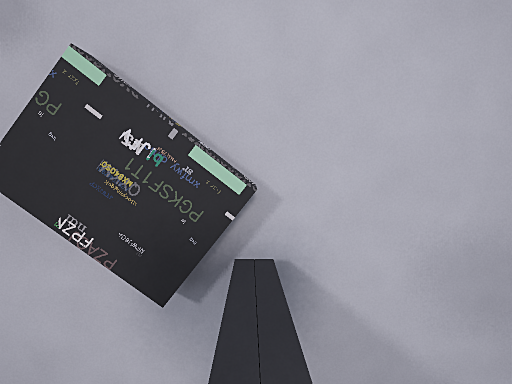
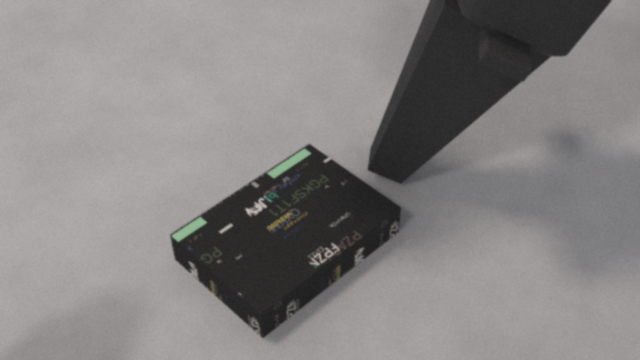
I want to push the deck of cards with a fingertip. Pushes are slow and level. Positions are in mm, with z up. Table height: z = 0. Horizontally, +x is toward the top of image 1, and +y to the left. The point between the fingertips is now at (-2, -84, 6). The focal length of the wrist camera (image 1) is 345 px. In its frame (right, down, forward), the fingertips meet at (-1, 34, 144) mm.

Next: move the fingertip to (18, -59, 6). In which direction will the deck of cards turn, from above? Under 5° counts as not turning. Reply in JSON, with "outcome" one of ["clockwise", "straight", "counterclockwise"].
{"outcome": "straight"}

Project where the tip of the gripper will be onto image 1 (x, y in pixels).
(190, 226)

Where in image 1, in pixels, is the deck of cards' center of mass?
(126, 180)

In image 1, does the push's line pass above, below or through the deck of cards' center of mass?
Through it
